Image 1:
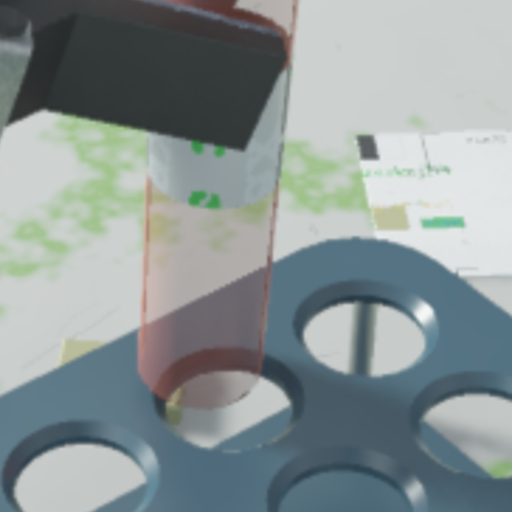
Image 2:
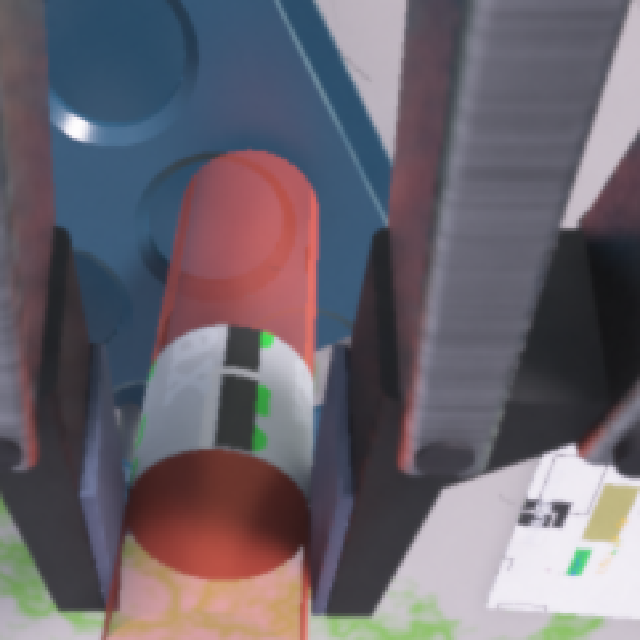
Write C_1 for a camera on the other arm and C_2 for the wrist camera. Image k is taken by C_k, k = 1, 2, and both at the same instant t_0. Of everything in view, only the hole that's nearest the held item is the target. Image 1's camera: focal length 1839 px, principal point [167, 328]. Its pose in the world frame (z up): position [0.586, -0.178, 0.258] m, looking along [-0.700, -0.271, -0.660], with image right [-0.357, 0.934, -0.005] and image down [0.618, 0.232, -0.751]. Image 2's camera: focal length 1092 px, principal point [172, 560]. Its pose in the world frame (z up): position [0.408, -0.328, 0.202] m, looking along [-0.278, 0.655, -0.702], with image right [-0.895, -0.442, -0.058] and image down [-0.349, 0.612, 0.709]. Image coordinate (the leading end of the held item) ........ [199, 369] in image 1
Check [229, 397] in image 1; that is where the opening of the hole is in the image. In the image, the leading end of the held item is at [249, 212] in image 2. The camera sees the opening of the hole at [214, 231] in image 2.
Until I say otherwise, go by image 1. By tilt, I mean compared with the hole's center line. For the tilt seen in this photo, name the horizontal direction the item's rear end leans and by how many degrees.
Right, 3°
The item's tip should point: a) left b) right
b
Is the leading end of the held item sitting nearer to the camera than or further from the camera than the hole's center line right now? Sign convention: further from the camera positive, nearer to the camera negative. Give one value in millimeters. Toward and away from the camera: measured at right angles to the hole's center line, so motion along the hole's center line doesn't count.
5
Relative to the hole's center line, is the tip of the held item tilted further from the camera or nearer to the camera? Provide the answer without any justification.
further
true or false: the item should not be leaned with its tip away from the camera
true
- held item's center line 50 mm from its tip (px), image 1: [216, 135]
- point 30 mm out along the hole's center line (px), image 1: [232, 260]
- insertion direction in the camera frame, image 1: [0.01, 0.75, 0.66]
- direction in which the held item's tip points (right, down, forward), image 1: [-0.04, 0.72, 0.69]
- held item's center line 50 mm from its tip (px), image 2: [227, 424]
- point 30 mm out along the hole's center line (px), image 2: [207, 338]
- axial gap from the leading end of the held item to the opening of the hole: 2 mm
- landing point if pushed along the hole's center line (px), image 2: [249, 205]
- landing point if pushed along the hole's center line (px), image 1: [199, 378]
